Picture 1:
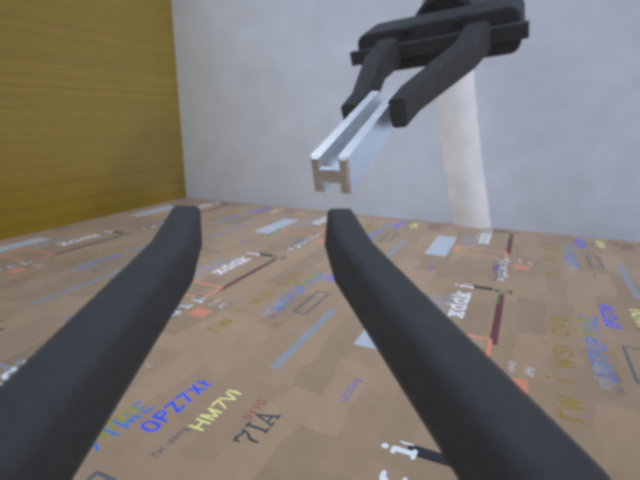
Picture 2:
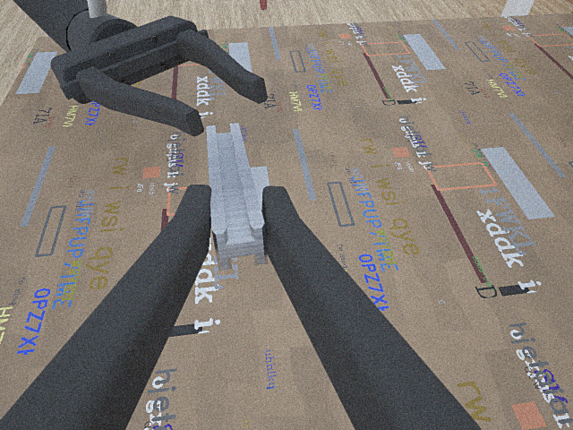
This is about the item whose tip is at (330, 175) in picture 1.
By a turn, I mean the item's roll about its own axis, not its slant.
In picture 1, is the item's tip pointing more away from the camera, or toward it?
toward

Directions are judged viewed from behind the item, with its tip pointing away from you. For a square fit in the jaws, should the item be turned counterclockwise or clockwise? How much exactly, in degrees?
7 degrees clockwise
